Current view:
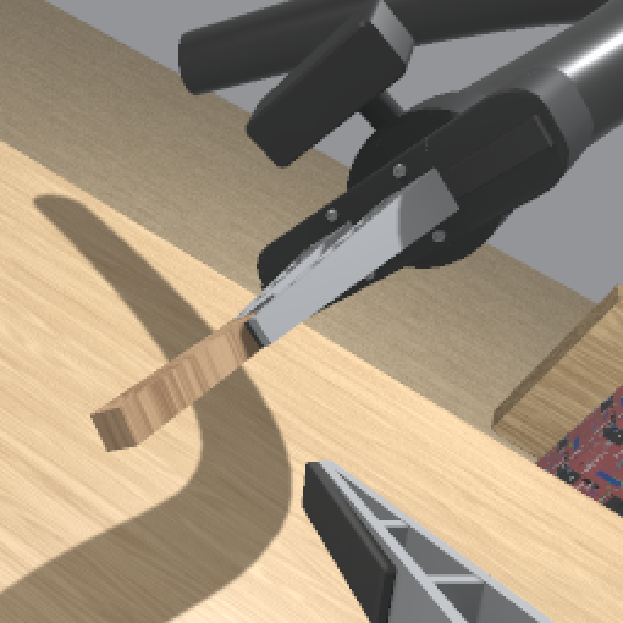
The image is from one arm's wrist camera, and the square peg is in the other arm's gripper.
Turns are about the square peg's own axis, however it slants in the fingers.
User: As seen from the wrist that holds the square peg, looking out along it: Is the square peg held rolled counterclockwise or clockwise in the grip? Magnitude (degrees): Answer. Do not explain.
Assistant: 10° counterclockwise
